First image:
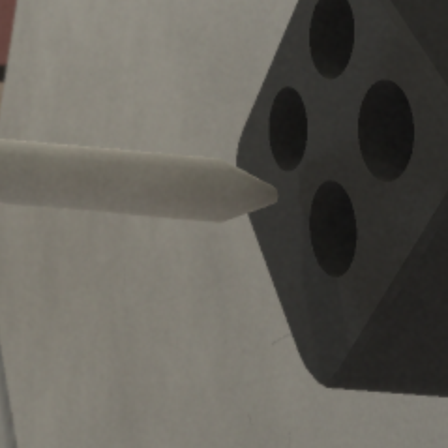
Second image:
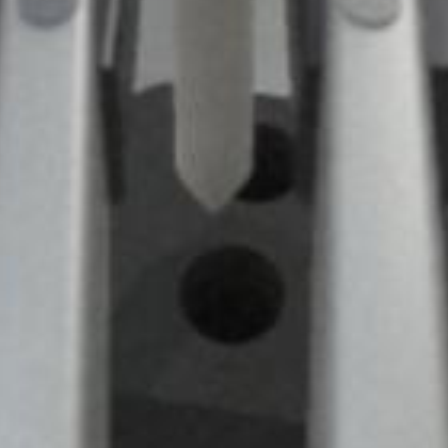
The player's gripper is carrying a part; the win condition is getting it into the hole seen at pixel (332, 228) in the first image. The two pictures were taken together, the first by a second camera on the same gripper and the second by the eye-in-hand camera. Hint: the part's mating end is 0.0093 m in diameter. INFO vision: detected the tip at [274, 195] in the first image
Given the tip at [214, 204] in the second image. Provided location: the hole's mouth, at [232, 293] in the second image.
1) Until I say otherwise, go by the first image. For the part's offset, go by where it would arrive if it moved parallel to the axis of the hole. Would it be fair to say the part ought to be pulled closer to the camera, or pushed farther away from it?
pulled
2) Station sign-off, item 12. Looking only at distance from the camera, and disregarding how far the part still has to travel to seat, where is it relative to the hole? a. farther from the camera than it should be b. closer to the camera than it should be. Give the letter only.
a
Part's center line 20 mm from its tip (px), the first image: [142, 183]
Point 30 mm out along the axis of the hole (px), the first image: [121, 210]
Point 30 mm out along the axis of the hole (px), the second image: [233, 130]
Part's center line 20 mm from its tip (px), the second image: [214, 98]
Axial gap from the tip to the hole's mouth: 4 mm
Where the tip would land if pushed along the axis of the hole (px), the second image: [214, 224]
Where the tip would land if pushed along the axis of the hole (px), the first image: [301, 197]
